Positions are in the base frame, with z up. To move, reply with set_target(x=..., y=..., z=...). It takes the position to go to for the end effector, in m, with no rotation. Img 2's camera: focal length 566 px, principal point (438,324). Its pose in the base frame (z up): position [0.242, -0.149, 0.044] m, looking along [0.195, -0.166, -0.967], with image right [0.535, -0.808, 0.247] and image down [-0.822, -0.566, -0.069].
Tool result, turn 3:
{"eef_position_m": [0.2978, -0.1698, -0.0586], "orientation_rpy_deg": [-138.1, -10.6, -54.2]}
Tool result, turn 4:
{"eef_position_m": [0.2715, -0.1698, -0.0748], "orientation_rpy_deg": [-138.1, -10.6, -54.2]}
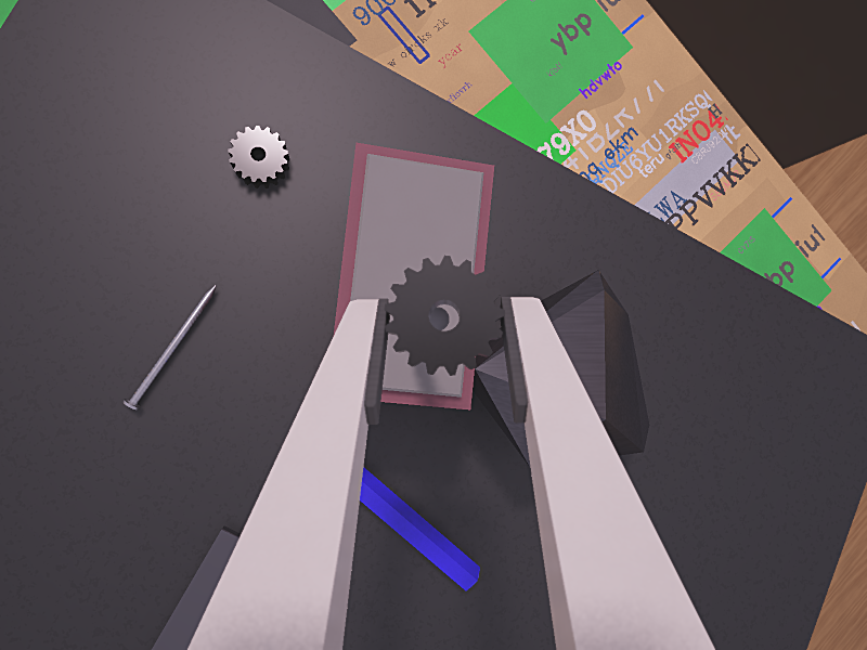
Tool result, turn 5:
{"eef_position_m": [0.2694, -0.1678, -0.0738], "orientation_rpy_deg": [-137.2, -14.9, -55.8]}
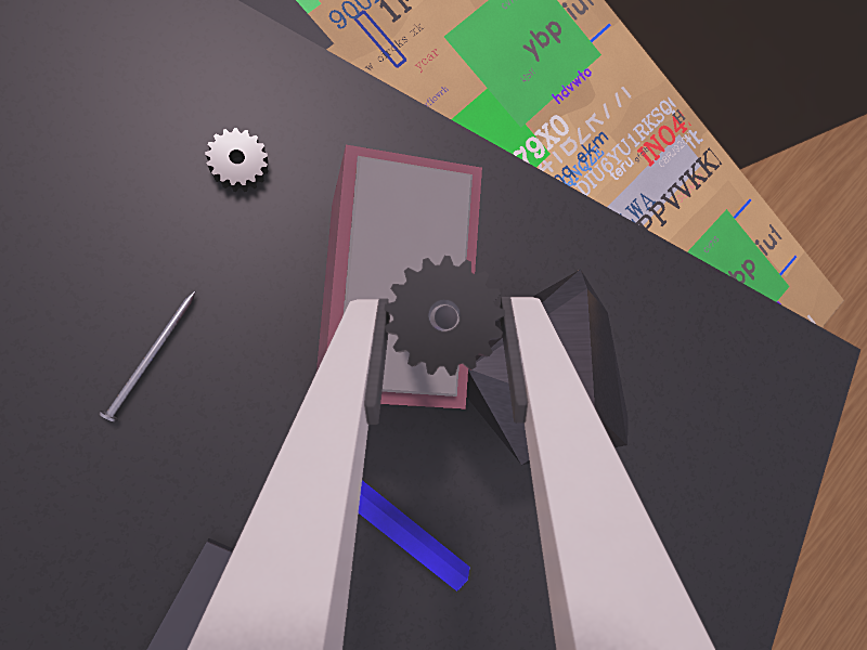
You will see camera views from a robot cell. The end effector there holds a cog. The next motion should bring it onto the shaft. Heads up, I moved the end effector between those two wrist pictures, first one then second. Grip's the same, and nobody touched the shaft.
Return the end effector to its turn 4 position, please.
set_target(x=0.2715, y=-0.1698, z=-0.0748)
